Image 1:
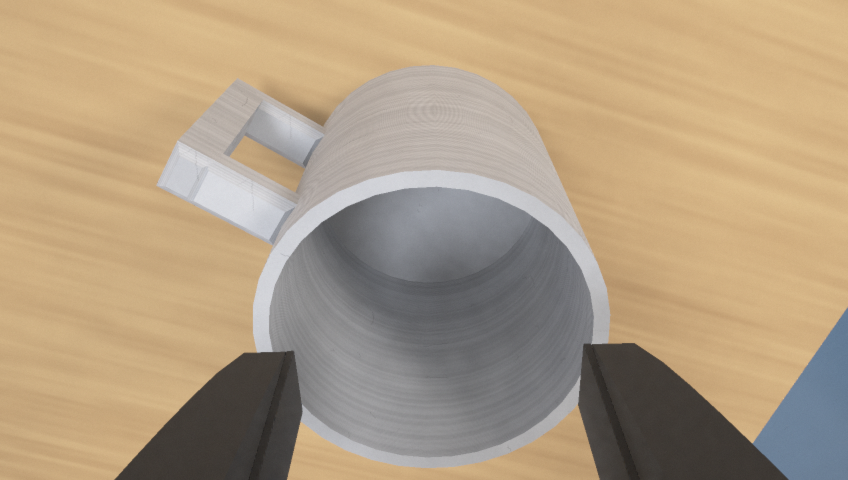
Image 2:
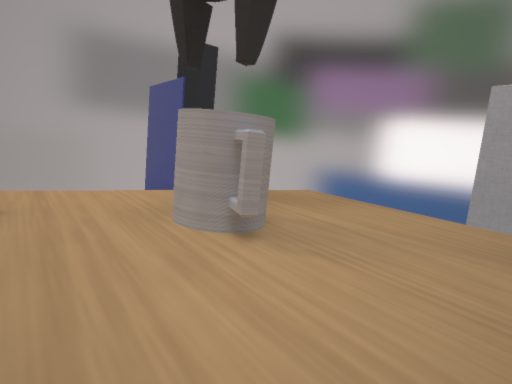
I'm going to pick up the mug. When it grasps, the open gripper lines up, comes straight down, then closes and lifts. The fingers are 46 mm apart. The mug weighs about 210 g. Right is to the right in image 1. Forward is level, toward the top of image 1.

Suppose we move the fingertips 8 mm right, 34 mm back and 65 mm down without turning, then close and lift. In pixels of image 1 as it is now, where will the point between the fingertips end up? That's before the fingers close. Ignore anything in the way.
[465, 326]

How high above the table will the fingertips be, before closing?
57 mm

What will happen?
A finger hits the mug on the way in.
